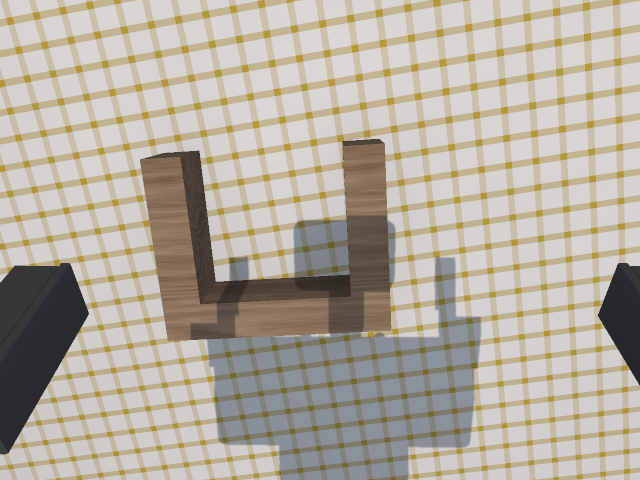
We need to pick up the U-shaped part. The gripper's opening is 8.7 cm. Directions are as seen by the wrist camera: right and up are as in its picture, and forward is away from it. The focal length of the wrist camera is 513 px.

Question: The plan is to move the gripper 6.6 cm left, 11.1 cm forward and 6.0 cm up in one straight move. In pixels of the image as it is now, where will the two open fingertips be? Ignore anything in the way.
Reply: (43, 105) and (267, 102)

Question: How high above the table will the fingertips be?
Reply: 5.6 cm

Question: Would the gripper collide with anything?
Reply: No.
